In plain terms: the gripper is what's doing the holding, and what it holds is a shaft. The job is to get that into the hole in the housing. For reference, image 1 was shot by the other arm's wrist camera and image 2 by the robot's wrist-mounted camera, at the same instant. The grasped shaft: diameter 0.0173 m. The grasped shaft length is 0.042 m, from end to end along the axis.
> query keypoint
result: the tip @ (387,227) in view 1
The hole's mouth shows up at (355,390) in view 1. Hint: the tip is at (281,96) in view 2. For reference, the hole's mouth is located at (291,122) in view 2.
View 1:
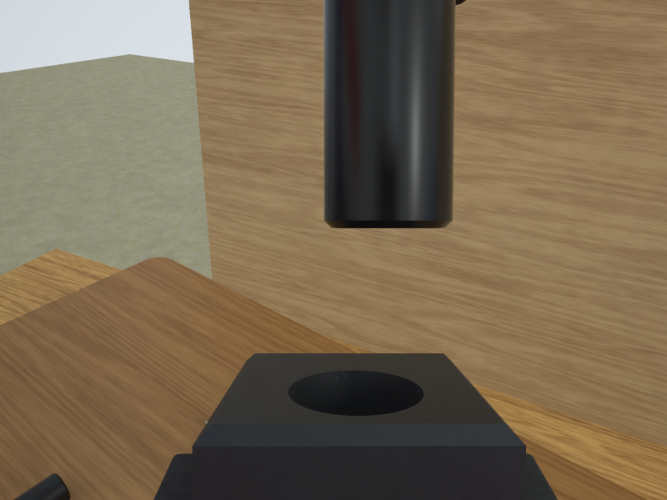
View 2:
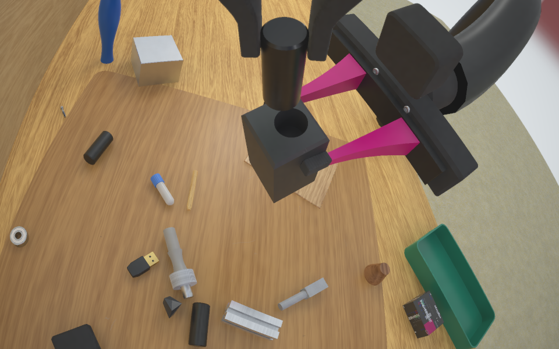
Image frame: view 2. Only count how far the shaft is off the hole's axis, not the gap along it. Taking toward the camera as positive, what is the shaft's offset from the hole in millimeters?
-1.7 mm
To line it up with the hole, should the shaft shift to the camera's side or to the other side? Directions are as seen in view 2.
the camera's side
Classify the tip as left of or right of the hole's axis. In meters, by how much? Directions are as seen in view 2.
Left, 0.0056 m
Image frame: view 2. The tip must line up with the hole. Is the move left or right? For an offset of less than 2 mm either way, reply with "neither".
Right
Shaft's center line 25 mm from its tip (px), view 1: (388,40)
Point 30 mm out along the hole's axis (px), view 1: (355,159)
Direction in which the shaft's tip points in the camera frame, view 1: [0.00, 1.00, 0.05]
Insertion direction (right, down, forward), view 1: [0.00, 1.00, 0.05]
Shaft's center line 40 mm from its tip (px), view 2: (284,34)
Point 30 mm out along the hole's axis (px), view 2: (294,89)
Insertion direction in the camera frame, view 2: [-0.02, 0.34, 0.94]
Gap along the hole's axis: 0.0212 m
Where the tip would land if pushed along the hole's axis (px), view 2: (280,118)
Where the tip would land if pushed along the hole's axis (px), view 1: (386,381)
